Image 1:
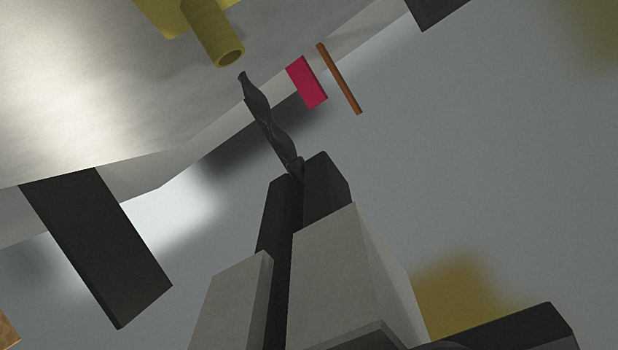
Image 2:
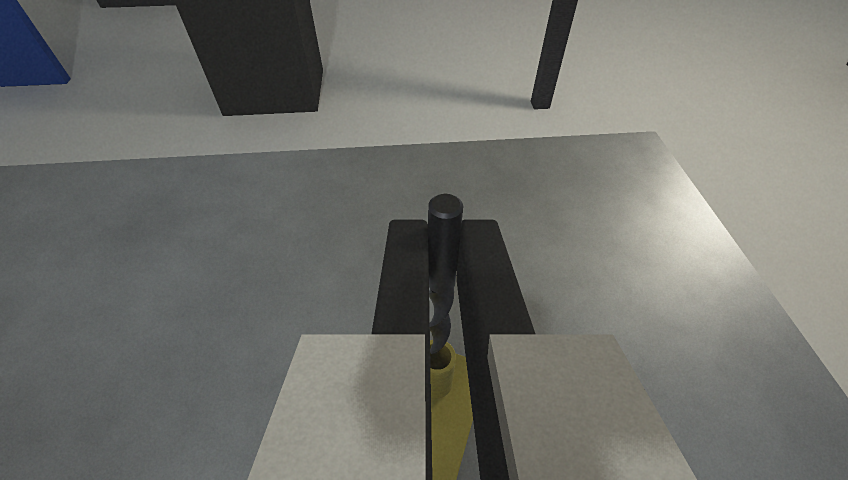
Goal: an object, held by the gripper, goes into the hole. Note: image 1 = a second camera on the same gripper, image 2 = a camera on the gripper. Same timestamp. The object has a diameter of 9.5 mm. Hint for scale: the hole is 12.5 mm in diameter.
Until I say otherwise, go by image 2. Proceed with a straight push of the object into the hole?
Yes. It's lined up and straight, so slide it straight in.
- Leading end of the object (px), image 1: (241, 75)
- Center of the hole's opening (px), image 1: (230, 57)
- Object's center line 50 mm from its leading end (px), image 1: (296, 165)
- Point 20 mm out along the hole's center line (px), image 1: (252, 94)
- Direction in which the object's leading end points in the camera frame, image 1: [-0.52, -0.85, -0.07]
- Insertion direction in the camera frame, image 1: [-0.52, -0.85, -0.07]
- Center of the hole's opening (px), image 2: (437, 356)
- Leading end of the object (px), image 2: (437, 345)
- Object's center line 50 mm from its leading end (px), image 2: (441, 278)
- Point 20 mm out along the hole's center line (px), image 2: (438, 334)
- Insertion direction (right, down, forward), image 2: [0.00, 0.64, 0.77]
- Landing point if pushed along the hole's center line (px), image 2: (437, 355)
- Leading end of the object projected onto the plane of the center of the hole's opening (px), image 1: (230, 58)
